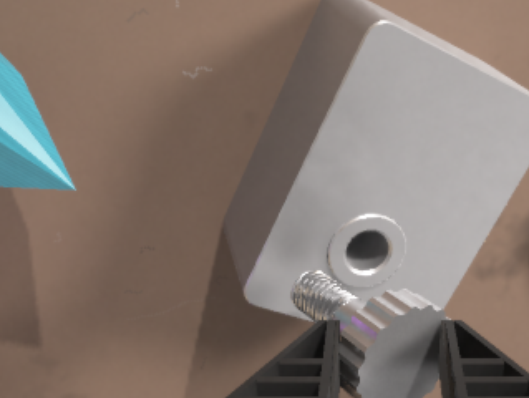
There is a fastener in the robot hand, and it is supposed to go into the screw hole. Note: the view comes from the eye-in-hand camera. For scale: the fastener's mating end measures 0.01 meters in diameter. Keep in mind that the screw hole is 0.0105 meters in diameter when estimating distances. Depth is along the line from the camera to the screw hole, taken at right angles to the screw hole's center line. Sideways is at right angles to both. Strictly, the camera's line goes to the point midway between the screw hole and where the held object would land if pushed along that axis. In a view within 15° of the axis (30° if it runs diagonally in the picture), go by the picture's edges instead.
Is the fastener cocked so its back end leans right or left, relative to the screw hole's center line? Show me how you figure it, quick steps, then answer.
Tip at [308, 289]
30 mm back along its center line: [393, 352]
If it were straight, that would be at [344, 369]
The difference has a component of 51.2 px right
At about 5.24 px/mm, that's 51.2 / 5.24 = 9.8 mm
Its back end leans asin(9.8 / 30) = 19° that way, so its tip points left
Answer: Right
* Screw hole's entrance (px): [368, 252]
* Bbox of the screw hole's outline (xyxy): [346, 232, 389, 272]
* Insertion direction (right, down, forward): [-0.29, -0.52, 0.80]
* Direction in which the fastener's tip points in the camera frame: [-0.61, -0.42, 0.67]
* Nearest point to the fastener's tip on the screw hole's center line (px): [379, 270]
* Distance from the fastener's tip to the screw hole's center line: 16.4 mm
